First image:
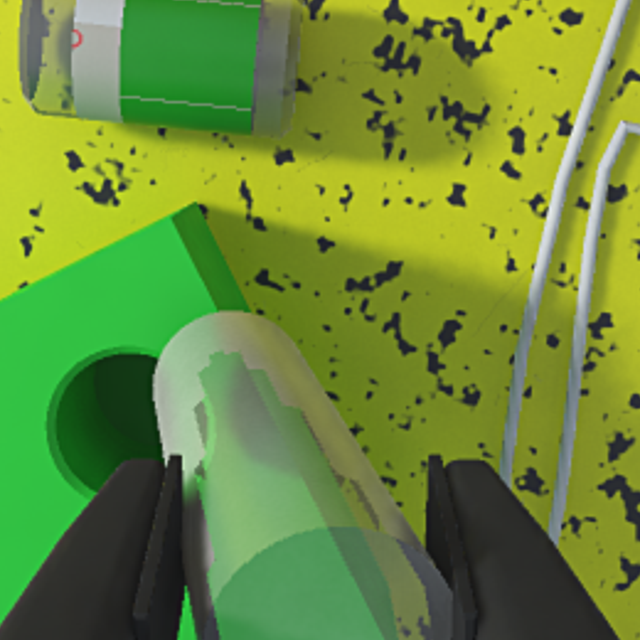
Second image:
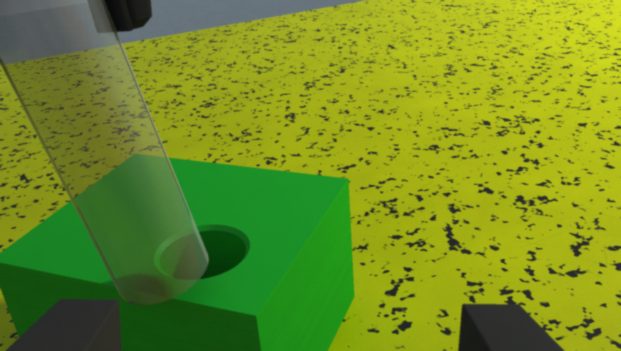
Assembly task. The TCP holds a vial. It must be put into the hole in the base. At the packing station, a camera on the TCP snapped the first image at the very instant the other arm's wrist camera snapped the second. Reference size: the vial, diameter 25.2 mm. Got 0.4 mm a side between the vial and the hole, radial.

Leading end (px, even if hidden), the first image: (230, 385)
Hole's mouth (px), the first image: (131, 430)
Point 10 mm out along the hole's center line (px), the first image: (123, 443)
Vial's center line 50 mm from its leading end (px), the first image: (268, 484)
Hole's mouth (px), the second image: (202, 250)
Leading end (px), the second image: (165, 275)
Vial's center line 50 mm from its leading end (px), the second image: (89, 111)
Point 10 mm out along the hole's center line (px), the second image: (197, 222)
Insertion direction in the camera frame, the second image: [0.07, 0.88, 0.47]
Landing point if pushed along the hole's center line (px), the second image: (168, 289)
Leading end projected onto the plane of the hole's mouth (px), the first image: (231, 379)
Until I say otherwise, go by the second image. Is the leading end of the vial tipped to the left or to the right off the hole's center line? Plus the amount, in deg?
Right, 9.8°
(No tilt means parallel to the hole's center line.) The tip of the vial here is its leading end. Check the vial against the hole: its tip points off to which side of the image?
Right
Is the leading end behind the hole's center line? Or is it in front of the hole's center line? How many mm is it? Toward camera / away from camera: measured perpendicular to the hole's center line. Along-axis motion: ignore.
In front, 15.3 mm
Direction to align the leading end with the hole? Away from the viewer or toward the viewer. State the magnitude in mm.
Away, 15.3 mm
